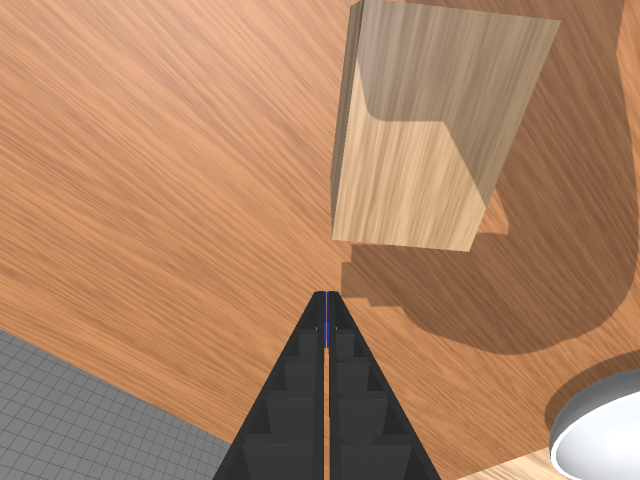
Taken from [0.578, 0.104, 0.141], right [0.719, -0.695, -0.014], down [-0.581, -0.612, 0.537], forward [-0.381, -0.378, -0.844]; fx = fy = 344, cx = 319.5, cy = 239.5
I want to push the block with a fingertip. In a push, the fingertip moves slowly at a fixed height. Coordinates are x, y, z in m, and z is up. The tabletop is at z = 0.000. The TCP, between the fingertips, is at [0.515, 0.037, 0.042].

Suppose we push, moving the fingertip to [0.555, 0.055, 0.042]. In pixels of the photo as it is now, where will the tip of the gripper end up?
[379, 209]

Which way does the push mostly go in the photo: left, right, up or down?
up

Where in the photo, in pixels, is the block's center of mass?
[407, 124]

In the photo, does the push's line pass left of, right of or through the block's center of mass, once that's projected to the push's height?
Through it

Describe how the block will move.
It slides along with almost no turn.

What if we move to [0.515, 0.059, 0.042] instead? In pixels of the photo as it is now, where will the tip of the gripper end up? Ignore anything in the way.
[285, 271]

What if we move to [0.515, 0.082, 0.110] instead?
[144, 438]

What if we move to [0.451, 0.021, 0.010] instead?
[261, 339]

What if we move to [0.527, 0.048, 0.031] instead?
[328, 252]
